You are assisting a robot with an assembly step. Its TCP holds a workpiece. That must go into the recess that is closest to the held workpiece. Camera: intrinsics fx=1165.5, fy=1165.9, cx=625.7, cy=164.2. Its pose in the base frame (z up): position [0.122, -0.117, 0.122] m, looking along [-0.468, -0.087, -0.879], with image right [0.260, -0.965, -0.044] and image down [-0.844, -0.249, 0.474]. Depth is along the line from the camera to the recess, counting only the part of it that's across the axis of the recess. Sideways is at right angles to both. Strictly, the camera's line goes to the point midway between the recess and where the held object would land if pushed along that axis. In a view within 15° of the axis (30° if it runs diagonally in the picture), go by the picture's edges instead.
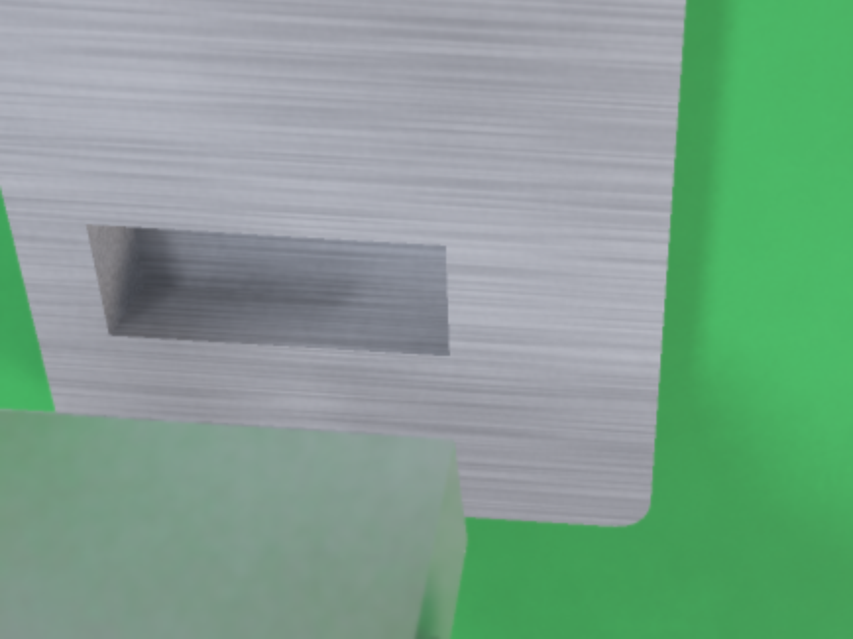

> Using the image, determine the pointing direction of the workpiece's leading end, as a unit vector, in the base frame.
[0.23, 0.05, -0.97]

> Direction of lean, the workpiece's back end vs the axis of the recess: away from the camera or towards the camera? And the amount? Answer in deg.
13° away

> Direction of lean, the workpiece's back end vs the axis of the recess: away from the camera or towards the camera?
away

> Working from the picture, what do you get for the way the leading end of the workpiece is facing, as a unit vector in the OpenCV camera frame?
[0.06, -0.67, 0.74]

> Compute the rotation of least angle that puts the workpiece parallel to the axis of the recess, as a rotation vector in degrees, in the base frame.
[-3, 14, 0]

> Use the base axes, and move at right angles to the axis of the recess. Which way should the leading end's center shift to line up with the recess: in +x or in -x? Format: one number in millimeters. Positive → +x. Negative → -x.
-13.5

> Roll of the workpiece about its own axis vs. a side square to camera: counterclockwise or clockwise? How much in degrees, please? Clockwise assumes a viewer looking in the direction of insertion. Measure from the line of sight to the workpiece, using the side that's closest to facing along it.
23° counterclockwise

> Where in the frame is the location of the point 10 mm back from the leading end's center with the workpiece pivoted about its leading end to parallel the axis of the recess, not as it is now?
(166, 567)

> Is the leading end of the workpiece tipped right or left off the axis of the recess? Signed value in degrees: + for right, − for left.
-6

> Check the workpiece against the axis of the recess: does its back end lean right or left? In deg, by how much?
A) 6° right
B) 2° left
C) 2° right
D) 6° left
A

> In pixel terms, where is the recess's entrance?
(272, 291)

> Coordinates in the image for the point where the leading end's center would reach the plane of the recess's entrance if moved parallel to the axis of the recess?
(345, 209)

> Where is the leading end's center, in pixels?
(215, 470)

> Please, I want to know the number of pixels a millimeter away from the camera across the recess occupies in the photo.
6.9

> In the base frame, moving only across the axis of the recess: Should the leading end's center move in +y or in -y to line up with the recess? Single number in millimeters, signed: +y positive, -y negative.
6.6

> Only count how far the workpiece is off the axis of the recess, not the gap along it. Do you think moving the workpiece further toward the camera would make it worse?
Yes

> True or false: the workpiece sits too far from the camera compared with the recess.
False
